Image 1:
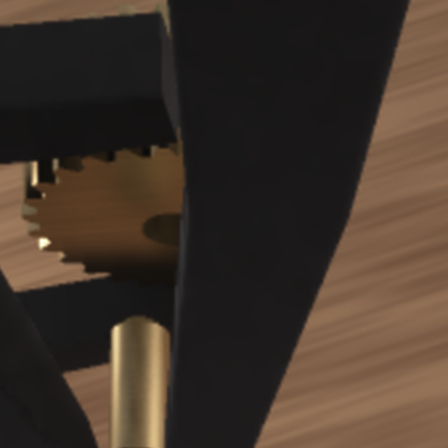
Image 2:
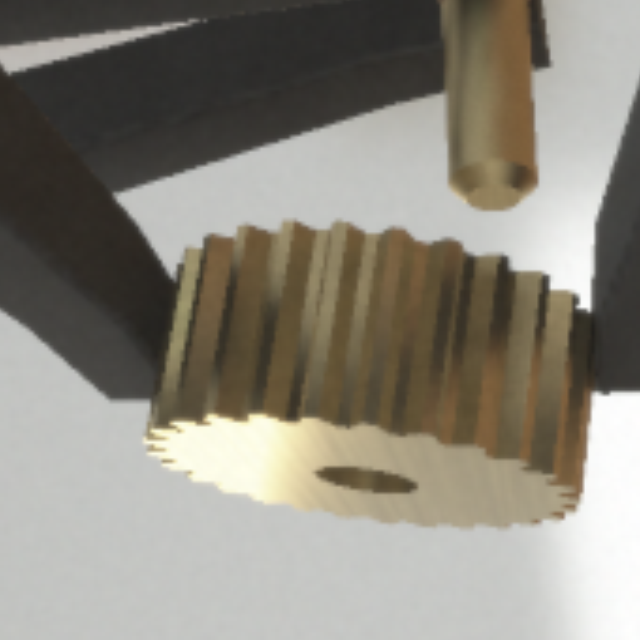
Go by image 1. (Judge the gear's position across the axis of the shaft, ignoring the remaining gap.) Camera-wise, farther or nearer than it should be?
Nearer
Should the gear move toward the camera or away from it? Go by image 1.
away
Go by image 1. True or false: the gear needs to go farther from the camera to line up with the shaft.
True
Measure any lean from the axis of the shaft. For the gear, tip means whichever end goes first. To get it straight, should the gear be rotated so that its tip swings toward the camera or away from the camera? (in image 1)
Toward the camera
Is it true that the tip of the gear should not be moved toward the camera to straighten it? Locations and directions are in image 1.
No
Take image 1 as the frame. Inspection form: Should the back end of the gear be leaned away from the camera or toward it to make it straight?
The back end should be leaned 10° away from the camera.
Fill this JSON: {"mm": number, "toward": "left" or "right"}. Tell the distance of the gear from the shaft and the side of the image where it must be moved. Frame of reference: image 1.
{"mm": 6.3, "toward": "left"}
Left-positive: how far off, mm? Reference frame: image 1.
-6.3 mm
